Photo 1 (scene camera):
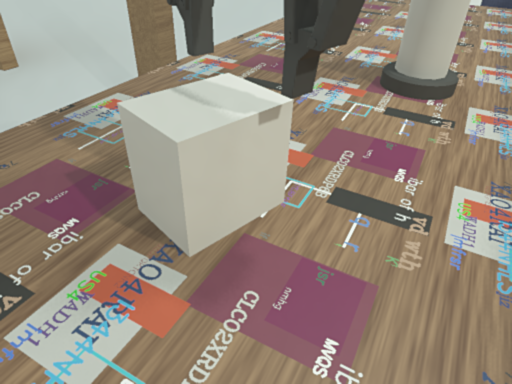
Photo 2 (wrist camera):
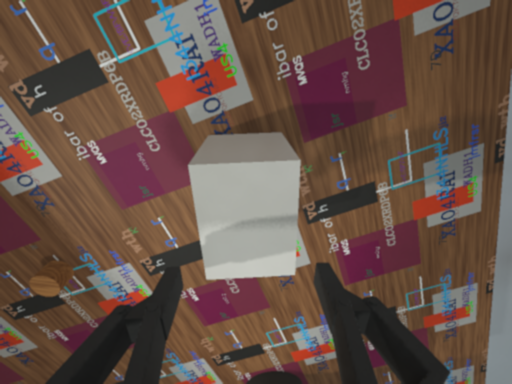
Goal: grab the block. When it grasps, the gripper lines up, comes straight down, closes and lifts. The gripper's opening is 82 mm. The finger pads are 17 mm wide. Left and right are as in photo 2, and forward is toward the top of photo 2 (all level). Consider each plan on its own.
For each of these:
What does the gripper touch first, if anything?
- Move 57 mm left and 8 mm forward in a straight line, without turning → Nothing
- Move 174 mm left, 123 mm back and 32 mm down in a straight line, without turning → Nothing
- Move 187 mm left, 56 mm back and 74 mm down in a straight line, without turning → The block
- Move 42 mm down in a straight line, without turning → Nothing
